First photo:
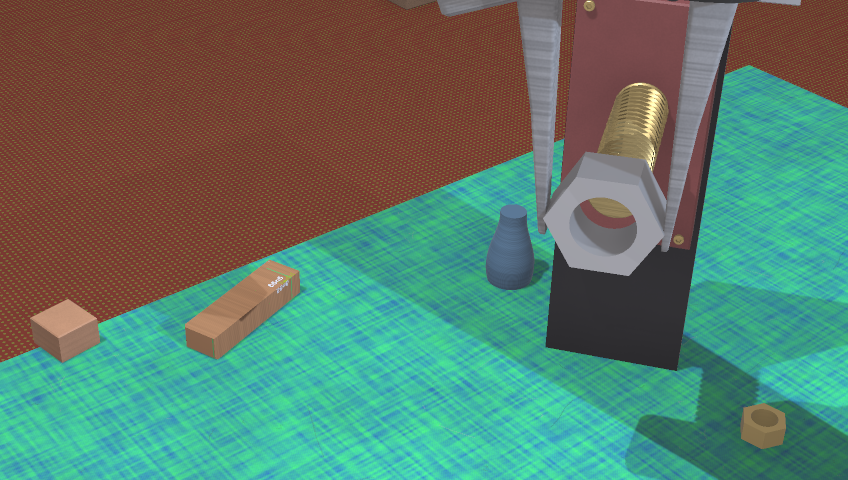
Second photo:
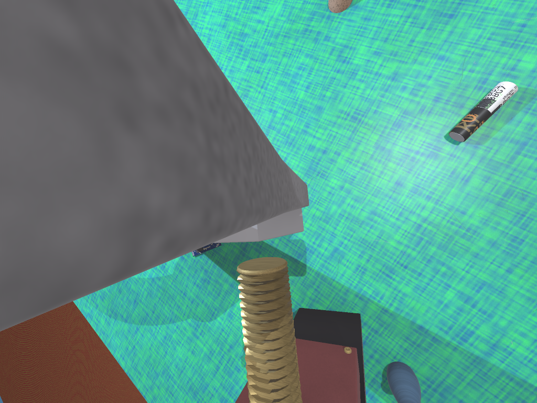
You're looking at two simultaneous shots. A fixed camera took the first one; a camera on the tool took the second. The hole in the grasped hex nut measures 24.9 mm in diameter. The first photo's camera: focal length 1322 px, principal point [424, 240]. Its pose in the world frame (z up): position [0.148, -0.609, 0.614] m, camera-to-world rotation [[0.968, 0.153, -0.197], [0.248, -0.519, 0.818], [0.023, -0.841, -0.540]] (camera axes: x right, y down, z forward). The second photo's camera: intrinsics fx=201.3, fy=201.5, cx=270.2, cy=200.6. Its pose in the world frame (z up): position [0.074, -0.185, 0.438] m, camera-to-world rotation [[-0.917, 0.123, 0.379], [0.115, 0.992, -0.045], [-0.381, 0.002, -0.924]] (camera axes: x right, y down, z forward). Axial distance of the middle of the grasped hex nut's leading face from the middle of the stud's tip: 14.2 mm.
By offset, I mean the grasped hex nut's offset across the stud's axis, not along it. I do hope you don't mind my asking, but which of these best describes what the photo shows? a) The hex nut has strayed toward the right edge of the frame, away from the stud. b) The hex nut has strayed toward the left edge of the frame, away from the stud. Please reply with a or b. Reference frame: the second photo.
b

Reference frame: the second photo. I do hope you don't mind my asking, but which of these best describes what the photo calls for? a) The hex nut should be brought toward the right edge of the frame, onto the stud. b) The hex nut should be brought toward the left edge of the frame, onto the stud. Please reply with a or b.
a

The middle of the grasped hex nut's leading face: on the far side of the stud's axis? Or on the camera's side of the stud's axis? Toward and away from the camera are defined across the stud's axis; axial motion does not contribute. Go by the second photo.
Camera's side
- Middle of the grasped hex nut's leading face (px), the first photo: [611, 200]
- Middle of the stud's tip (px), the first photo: [615, 193]
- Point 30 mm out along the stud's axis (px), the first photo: [603, 233]
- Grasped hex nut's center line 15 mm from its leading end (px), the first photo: [605, 220]
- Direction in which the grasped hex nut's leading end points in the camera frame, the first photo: [0.27, -0.51, 0.82]
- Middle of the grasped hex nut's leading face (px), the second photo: [253, 233]
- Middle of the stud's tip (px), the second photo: [262, 263]
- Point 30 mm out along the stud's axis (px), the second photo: [255, 197]
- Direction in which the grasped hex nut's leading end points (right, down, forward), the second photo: [0.10, 0.99, -0.03]
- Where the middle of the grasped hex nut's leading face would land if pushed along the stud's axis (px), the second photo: [257, 266]
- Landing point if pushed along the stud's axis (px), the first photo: [617, 182]
